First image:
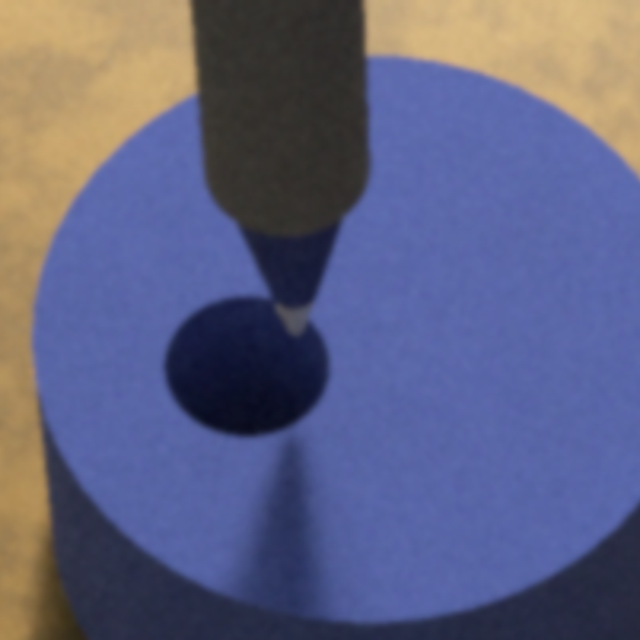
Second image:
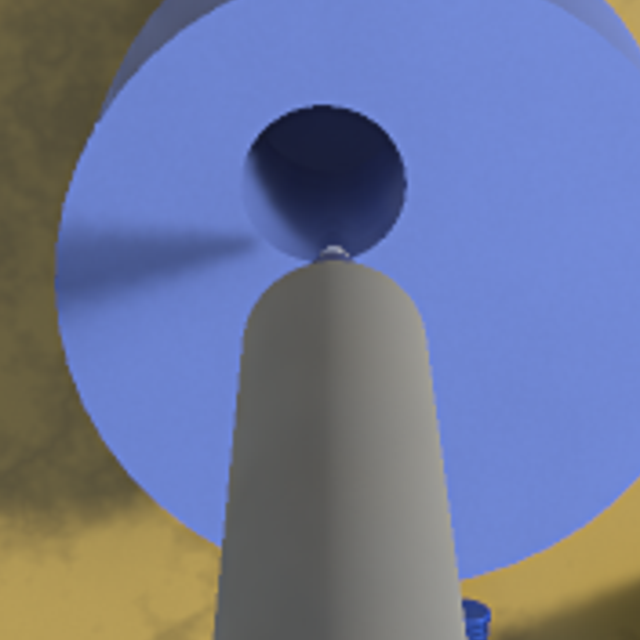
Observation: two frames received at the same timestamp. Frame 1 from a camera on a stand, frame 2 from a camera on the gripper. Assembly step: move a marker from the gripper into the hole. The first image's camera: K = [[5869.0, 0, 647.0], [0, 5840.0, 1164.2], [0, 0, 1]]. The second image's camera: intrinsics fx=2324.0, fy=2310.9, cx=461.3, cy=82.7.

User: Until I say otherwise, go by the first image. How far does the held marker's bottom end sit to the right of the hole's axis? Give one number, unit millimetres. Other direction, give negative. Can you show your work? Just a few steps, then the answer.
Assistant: Leading end at [296, 328], hole at [247, 366]
Gap along the axis ≈ 7.3 mm
Pushed straight in, it lands at [297, 367]
Its miss has a component of 49.8 px to the right
Scale that way ≈ 9.86 px/mm
Offset = 49.8 / 9.86 = 5.1 mm
=> 5.1
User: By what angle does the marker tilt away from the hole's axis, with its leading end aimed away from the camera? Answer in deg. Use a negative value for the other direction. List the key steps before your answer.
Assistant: Leading end at [296, 328]
50 mm back along its center line: [279, 29]
If it were straight, that would be at [288, 39]
The difference has a component of 10.1 px further from the camera
At about 8.96 px/mm, that's 10.1 / 8.96 = 1.1 mm
Its back end leans asin(1.1 / 50) = 1° that way, so its leading end points nearer to the camera
=> -1
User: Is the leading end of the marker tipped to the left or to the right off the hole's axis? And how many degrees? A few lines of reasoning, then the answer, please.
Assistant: Leading end at [296, 328]
50 mm back along its center line: [279, 29]
If it were straight, that would be at [288, 39]
The difference has a component of 8.4 px to the left
At about 10.8 px/mm, that's 8.4 / 10.8 = 0.8 mm
Its back end leans asin(0.8 / 50) = 1° that way, so its leading end points to the right
=> right, 1°
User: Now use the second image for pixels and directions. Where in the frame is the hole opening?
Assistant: [323, 184]
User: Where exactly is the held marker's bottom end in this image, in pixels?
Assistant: [332, 253]
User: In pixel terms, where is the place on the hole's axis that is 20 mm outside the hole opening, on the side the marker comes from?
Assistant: [320, 246]
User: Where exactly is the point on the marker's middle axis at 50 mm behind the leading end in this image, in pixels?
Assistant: [336, 443]
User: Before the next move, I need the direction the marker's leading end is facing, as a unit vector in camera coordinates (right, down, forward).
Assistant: [-0.06, -0.22, 0.97]
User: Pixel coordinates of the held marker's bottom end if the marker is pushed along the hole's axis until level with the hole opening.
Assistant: [333, 231]
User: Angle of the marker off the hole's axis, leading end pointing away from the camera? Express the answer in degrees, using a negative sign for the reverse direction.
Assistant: 1
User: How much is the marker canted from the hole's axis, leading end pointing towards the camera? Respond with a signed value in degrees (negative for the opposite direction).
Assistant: -1
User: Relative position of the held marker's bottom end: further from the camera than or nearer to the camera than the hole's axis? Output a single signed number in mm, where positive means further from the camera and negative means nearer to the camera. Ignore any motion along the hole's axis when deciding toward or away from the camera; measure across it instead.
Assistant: 4.9
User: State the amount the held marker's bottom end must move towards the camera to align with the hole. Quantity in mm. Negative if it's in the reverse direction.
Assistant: 4.9
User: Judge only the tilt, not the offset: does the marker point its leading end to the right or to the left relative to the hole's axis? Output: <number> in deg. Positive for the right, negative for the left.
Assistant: -1
